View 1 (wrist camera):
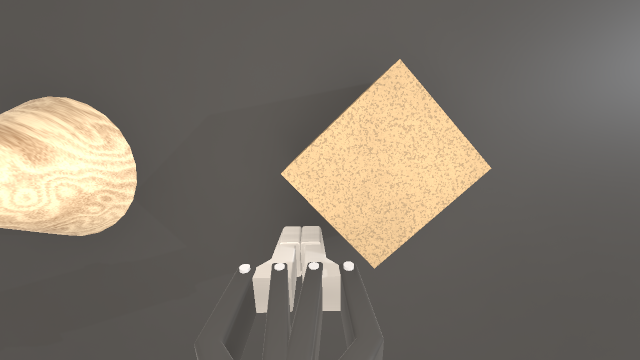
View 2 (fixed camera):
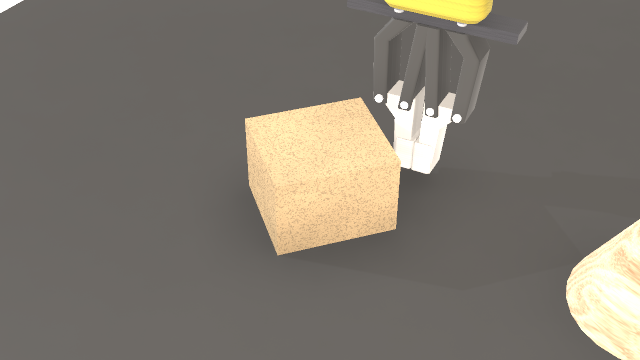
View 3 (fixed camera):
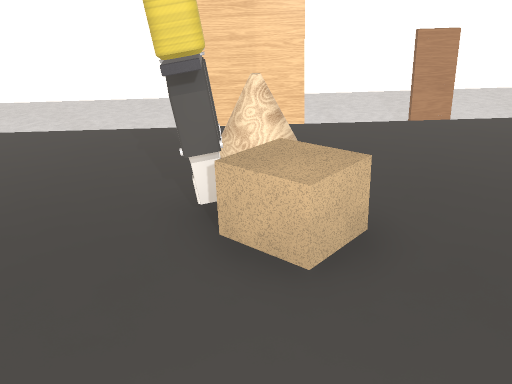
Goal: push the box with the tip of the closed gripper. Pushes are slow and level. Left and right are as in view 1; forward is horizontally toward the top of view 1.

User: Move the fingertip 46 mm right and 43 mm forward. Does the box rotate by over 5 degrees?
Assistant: Yes

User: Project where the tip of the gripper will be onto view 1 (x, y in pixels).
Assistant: (383, 170)
